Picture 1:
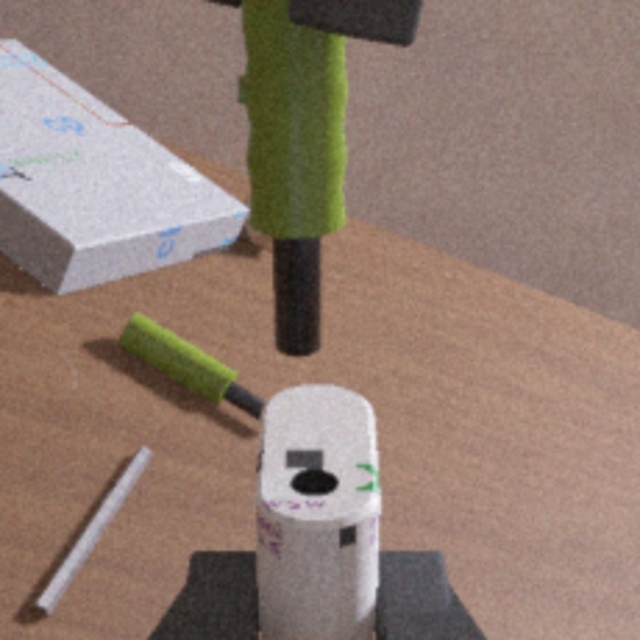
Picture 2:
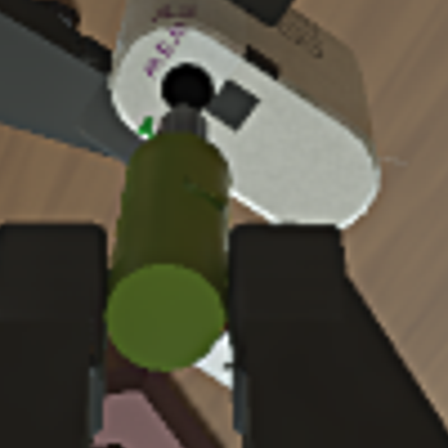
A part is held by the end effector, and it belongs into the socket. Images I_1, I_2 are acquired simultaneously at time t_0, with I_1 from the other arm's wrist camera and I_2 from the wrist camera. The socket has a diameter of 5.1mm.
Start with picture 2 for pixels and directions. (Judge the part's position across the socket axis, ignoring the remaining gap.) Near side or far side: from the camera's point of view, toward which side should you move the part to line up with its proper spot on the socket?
Far side
